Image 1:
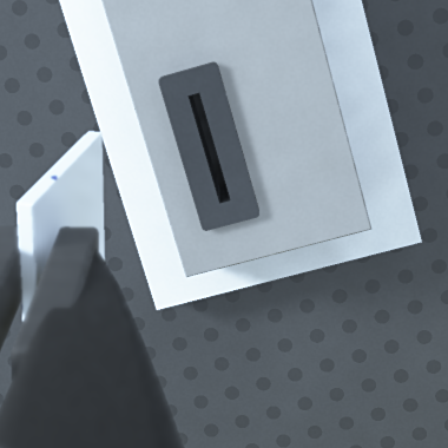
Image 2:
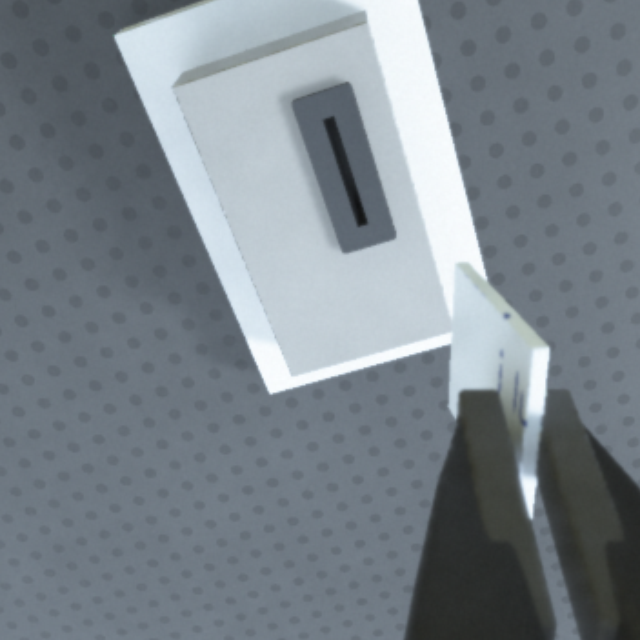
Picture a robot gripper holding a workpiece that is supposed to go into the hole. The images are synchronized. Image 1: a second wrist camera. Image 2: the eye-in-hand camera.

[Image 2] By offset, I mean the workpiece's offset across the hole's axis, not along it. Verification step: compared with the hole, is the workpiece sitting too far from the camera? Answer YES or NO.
YES

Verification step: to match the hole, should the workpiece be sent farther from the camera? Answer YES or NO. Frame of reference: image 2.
NO

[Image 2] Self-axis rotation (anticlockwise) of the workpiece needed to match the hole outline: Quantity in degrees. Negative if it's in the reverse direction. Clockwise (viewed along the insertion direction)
17

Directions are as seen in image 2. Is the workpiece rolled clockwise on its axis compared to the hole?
Yes

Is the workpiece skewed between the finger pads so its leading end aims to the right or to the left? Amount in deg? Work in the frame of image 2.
11 degrees left

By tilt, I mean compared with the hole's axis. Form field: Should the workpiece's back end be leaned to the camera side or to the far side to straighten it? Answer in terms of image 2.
The back end should be leaned 3° to the far side.

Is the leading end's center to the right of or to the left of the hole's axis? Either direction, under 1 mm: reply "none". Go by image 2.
Right

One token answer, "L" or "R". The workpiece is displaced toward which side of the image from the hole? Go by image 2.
R

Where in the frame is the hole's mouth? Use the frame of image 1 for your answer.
[209, 148]

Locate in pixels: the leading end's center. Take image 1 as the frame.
[97, 206]

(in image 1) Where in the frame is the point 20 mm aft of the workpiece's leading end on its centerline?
[57, 256]

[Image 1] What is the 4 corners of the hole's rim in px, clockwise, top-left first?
[187, 95], [199, 92], [230, 200], [219, 203]

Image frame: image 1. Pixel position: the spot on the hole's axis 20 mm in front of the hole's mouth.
[208, 171]

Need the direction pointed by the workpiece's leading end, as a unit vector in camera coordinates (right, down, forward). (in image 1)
[0.22, -0.32, 0.92]

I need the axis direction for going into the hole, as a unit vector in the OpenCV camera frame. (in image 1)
[0.06, -0.25, 0.97]

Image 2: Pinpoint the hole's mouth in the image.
[346, 173]

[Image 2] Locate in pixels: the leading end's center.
[457, 336]

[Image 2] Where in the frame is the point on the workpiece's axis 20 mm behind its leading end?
[499, 395]

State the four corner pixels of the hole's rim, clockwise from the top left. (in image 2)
[322, 119], [334, 115], [368, 224], [357, 227]

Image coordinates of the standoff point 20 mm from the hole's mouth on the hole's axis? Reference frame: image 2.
[347, 205]

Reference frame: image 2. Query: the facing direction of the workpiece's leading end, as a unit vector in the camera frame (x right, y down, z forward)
[-0.19, -0.47, 0.86]

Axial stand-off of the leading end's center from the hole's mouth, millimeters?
64.8 mm

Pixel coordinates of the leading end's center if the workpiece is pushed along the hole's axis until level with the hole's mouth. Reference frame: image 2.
[422, 198]

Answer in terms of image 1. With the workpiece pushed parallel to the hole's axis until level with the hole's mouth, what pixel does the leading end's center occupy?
[132, 121]
